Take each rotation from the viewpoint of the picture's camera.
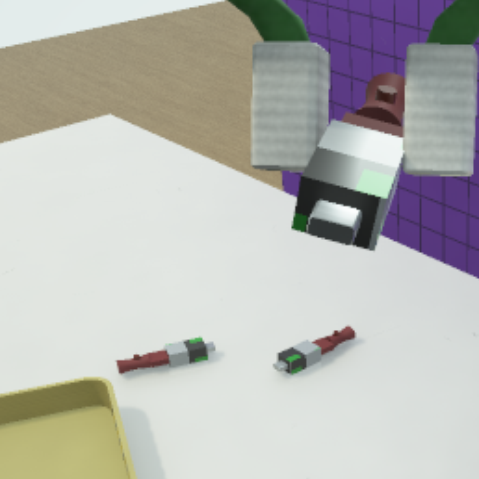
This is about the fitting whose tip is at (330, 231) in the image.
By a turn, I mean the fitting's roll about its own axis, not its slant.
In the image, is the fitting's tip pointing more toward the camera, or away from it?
toward
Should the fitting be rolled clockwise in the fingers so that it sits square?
no
